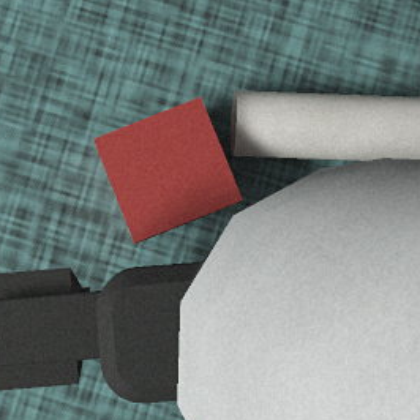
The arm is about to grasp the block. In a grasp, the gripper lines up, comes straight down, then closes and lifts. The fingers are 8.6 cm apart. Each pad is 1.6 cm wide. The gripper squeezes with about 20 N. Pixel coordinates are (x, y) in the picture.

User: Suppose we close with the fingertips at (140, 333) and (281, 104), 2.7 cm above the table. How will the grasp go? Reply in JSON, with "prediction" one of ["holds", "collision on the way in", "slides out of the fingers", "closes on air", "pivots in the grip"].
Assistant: {"prediction": "slides out of the fingers"}
